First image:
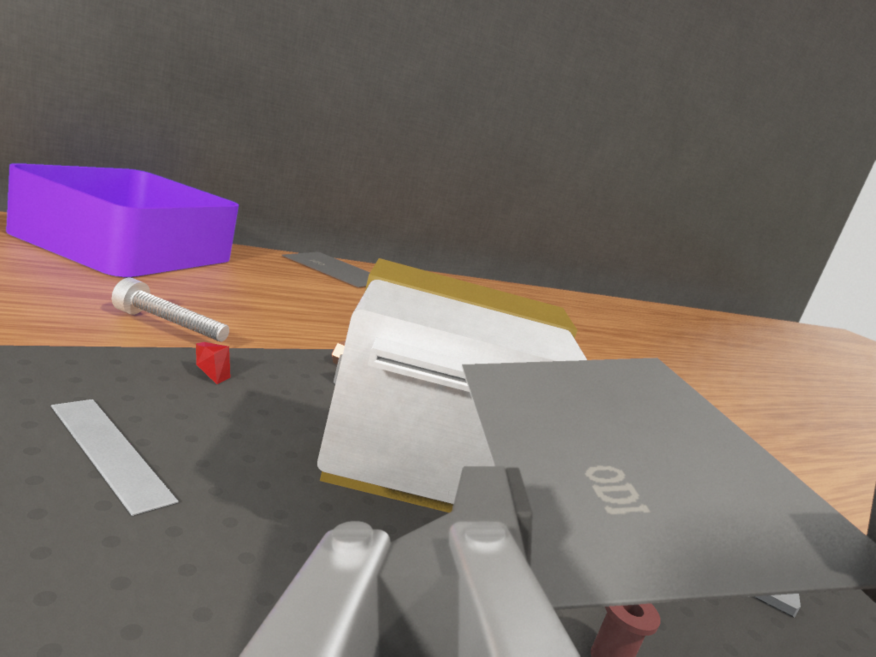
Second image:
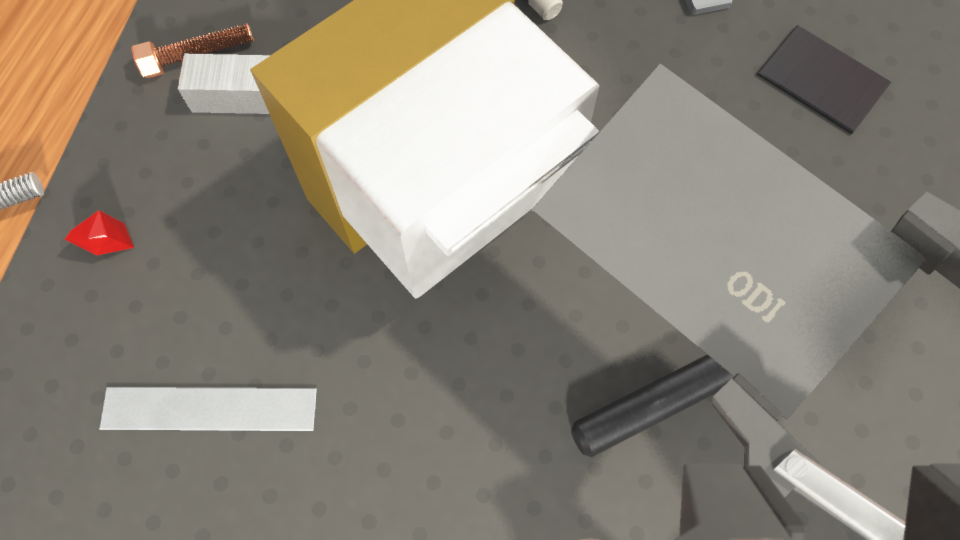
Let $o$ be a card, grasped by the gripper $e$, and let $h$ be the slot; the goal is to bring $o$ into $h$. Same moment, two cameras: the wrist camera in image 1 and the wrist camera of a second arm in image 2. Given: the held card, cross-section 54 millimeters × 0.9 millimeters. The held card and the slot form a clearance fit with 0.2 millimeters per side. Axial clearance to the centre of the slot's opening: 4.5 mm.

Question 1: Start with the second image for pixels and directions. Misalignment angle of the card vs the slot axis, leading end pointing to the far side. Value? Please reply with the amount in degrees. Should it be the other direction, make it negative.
-2
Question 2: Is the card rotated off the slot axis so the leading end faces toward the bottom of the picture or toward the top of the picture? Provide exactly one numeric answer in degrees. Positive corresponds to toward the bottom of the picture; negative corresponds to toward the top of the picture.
6
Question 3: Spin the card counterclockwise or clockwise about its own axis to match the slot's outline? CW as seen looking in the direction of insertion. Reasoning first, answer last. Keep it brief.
Across its leading end, its midline runs from [535, 205] to [656, 67]
Matched to the slot, that would run from [534, 196] to [653, 79]
So it's rolled about 15° counterclockwise
=> Clockwise
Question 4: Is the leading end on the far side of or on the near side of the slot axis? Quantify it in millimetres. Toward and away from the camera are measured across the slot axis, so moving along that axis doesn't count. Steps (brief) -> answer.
The second image: leading end at [595, 136], slot at [525, 192]
The first image: leading end at [560, 362], slot at [470, 382]
Let g be the gap along the axis, d the offset away from the second image's camera, and s the offset downward in the second image
s ≈ -25.2 mm
In the second image it looks 2.5 mm out along the axis: 0.95 g + 0.31 d + 0.02 s = 2.5
In the first image it looks -3.9 mm out along the axis: 0.39 g + 0.92 d + 0.06 s = -3.9
Solving: g = 4.7 mm, d = -4.6 mm
=> Near side, 4.6 mm
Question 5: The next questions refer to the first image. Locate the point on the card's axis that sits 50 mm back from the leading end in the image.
[632, 458]
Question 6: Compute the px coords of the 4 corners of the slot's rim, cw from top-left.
[380, 357], [559, 403], [557, 407], [379, 361]
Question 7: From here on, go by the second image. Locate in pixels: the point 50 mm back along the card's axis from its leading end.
[741, 249]
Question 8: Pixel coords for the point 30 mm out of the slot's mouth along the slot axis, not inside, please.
[596, 266]
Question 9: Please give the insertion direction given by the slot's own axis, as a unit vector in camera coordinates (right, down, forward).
[-0.65, -0.71, 0.27]
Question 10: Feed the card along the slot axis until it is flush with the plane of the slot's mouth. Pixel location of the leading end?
[584, 125]
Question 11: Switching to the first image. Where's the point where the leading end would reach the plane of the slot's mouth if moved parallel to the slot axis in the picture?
[557, 356]
